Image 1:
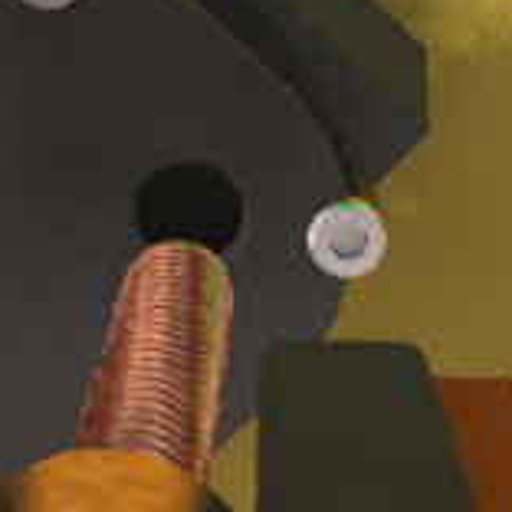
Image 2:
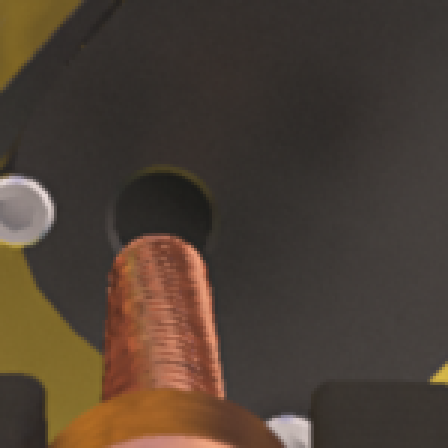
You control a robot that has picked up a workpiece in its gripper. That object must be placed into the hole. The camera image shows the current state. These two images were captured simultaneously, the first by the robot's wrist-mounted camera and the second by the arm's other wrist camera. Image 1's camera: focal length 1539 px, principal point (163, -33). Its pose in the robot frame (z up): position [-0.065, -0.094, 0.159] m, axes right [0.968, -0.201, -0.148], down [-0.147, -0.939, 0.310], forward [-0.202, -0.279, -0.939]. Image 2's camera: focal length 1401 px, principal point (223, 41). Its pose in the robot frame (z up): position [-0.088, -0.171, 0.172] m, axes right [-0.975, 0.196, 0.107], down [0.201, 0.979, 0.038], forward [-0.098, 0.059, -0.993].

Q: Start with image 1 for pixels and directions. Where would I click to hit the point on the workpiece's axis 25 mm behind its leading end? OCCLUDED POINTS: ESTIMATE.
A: (140, 463)
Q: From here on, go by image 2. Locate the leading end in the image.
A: (158, 280)
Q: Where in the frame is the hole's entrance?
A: (162, 221)
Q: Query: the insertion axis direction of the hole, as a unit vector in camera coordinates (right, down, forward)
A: [0.02, -0.18, 0.98]
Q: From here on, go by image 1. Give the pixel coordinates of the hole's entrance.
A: (189, 217)
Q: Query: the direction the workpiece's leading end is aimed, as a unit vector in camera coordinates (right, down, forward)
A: [0.10, -0.18, 0.98]
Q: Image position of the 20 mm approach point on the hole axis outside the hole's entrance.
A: (187, 314)
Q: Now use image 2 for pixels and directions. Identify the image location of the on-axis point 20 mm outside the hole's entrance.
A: (146, 301)
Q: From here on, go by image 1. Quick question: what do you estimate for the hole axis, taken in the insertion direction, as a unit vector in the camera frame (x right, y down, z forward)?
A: [0.02, -0.18, 0.98]
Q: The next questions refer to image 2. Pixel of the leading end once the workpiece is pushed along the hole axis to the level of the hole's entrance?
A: (170, 220)
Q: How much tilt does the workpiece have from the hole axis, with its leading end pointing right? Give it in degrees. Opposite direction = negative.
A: -4
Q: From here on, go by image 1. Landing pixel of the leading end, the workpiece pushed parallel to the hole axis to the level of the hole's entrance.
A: (181, 218)
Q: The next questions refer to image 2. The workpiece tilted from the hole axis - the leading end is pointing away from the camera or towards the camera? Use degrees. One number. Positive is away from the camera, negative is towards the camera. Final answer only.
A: 1
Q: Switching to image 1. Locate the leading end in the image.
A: (179, 290)
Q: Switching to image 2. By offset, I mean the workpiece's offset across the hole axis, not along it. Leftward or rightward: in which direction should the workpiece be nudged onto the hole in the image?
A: Leftward
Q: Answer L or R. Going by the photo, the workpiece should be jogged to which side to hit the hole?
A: L
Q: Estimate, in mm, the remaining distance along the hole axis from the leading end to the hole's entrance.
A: 15.5 mm
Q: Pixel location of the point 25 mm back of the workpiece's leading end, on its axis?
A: (162, 418)
